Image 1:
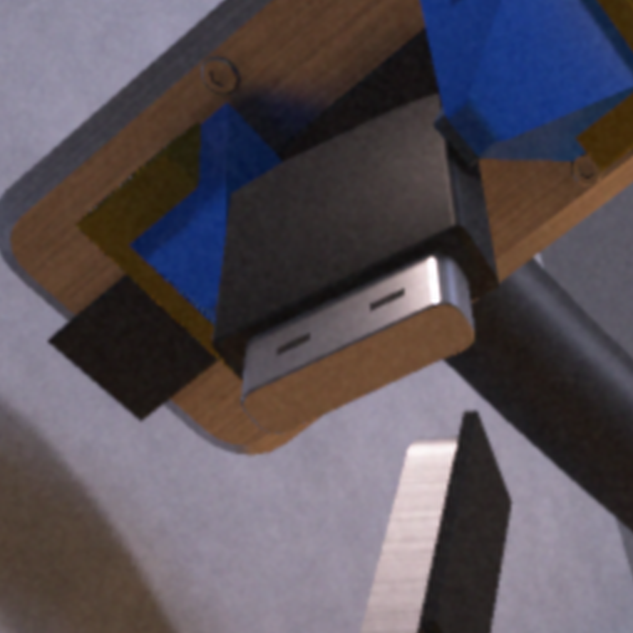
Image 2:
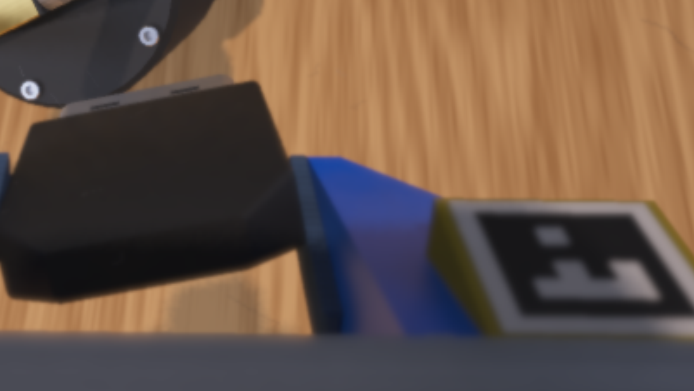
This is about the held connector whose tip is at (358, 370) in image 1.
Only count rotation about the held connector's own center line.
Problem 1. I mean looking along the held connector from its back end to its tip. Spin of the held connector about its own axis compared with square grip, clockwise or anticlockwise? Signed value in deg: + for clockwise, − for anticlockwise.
-12.0

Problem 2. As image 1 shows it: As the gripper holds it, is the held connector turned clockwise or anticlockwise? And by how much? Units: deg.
12.0 degrees clockwise

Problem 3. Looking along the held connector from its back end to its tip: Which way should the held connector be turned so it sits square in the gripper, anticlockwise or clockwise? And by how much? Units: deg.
12.0 degrees clockwise

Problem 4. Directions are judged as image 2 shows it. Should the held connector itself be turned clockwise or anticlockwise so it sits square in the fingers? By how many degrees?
12.0 degrees clockwise

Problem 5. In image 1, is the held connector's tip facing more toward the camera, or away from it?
Toward
